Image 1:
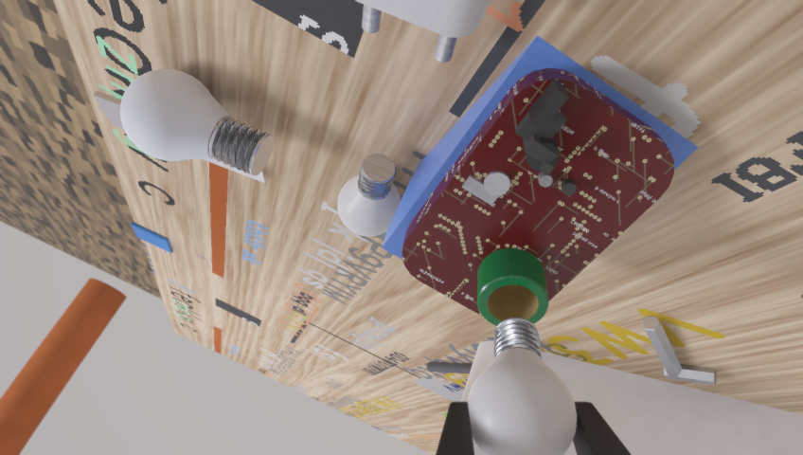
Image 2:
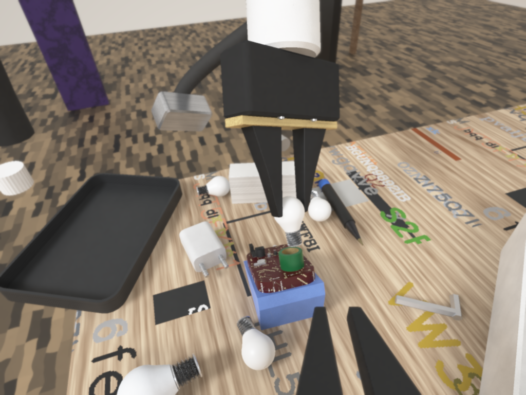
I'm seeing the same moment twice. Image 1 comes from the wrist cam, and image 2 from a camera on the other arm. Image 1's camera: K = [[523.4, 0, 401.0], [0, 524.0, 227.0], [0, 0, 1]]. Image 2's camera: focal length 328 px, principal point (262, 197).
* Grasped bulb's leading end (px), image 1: (516, 333)
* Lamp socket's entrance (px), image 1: (512, 304)
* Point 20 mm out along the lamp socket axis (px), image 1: (516, 359)
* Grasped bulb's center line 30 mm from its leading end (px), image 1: (520, 426)
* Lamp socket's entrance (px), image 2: (290, 251)
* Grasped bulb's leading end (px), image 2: (295, 244)
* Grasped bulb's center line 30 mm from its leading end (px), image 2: (287, 207)
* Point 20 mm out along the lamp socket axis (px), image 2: (286, 226)
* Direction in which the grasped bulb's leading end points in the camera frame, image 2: [0.20, 0.96, 0.17]
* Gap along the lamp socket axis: 6.0 mm
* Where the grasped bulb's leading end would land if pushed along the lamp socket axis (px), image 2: (296, 251)
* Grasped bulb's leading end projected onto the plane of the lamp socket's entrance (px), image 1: (515, 318)
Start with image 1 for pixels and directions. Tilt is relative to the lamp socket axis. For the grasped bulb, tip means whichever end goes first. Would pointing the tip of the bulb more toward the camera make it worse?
No
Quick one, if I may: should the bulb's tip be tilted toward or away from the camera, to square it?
Toward
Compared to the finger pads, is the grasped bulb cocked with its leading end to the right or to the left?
Right
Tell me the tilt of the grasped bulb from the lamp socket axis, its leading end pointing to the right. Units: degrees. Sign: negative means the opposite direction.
1
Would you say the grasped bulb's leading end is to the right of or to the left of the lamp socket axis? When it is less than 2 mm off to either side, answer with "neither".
neither
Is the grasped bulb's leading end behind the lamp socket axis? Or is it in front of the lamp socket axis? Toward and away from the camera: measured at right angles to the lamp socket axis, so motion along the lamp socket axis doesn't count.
Behind
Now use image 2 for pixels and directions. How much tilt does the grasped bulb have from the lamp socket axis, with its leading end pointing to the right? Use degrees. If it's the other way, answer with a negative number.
3
